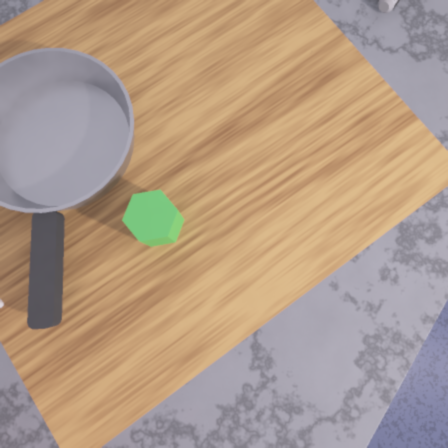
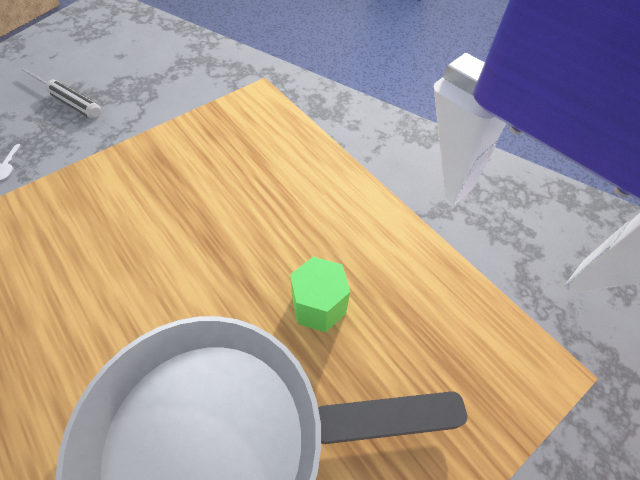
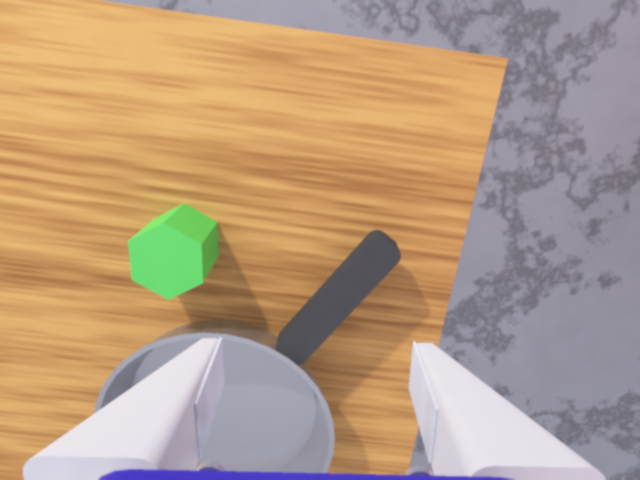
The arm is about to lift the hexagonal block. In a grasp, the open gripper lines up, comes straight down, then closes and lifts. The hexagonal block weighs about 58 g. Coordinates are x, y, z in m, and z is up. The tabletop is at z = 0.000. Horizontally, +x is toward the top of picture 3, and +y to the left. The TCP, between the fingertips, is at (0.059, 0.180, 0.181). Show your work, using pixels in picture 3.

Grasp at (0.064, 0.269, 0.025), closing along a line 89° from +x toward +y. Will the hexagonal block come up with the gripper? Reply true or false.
Open fingertips: (125, 203) and (215, 205)
Their height above the table: 0.025 m
Way in: clear.
The fingers overlap it by 0.019 m from their tips.
They only catch its edge, so the first finger pushes it aside.
Answer: false
